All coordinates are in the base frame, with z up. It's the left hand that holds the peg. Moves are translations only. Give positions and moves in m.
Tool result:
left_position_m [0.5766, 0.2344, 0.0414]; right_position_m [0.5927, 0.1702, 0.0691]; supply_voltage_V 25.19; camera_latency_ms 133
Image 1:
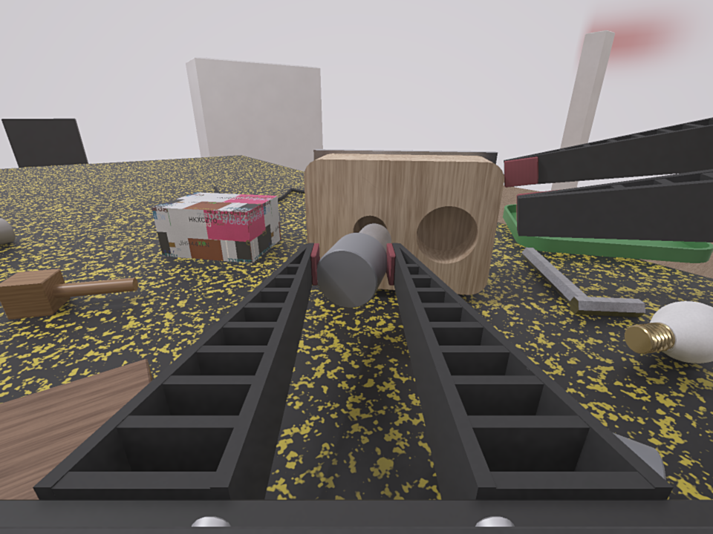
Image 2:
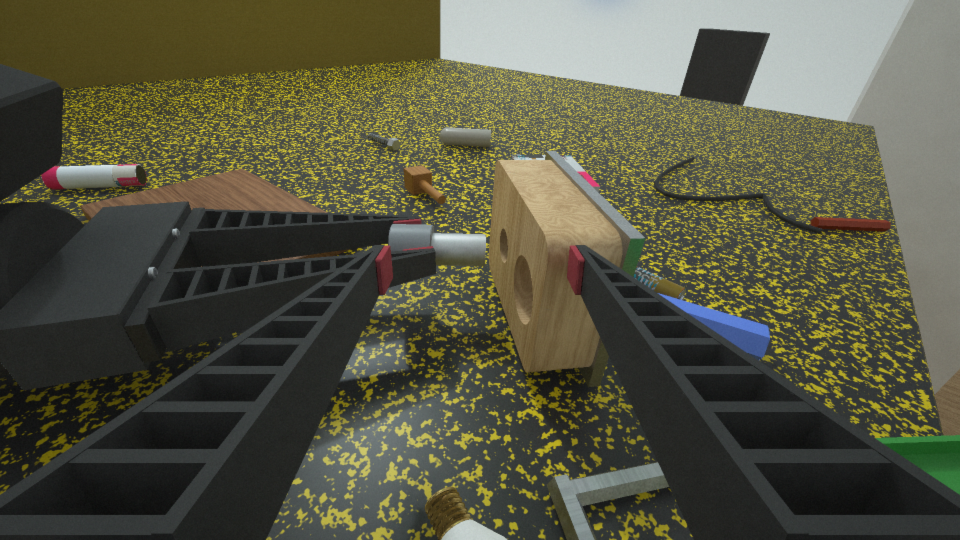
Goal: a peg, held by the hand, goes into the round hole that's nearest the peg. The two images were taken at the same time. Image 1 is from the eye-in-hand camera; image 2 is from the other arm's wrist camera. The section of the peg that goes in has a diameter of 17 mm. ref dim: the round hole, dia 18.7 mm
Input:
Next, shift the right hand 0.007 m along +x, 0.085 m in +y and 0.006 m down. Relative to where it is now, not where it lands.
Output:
[0.0070, 0.0850, -0.0060]
